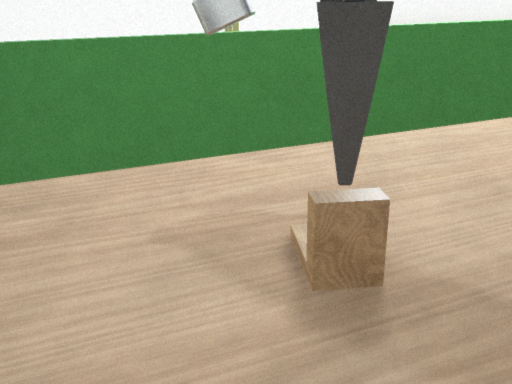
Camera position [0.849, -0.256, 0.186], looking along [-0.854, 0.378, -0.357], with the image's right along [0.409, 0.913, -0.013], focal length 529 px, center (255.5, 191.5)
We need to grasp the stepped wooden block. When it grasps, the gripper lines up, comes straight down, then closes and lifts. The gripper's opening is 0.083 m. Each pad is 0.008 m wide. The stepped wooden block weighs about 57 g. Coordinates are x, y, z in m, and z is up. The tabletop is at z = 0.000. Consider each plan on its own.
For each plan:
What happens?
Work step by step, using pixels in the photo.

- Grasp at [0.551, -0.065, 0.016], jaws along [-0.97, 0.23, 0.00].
Open fingertips: [313, 215] and [349, 264]
Their height above the table: 0.016 m
Way in: a finger hits the stepped wooden block at [350, 201].
Answer: A finger hits the stepped wooden block on the way in.

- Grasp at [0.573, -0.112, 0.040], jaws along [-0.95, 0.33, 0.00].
Open fingertips: [278, 206] and [296, 260]
Their height above the table: 0.040 m
Way in: clear.
Between the pads: nothing. They close 0.012 m to the side of it.
Answer: The fingers miss it, and close on air.
